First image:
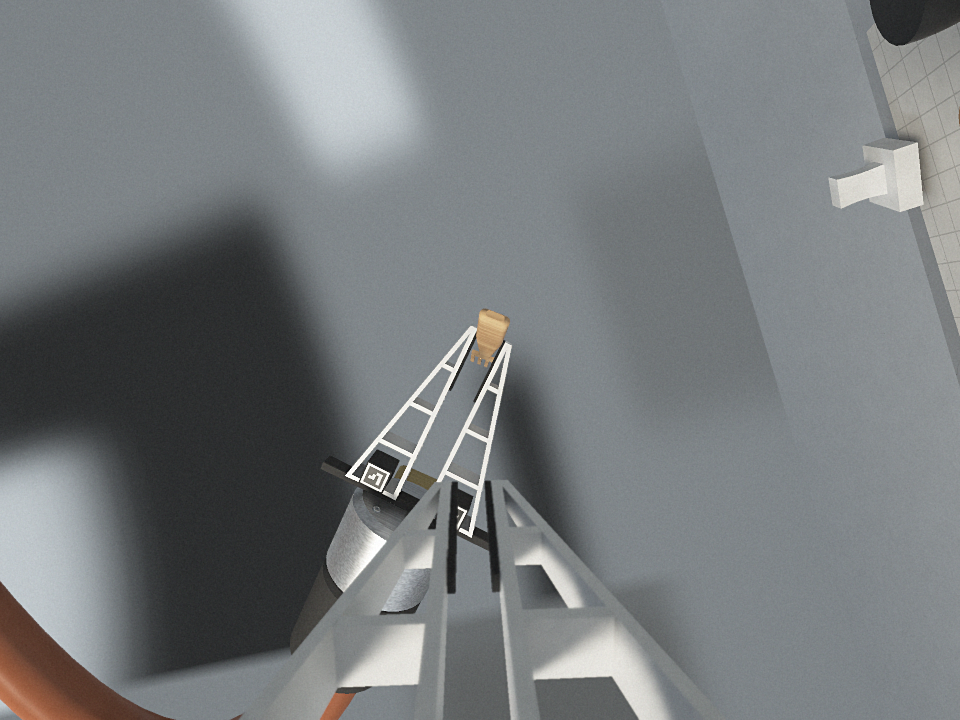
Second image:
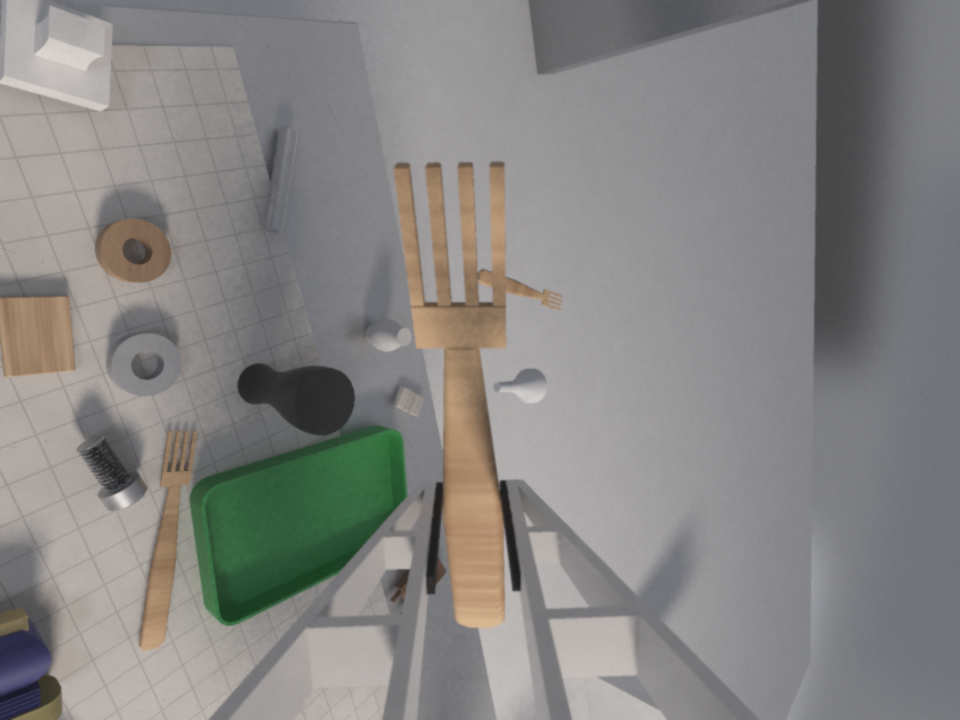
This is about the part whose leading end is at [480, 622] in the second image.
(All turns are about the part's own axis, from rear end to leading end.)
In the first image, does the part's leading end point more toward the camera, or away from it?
Toward
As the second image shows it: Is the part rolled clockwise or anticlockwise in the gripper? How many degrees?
5° clockwise
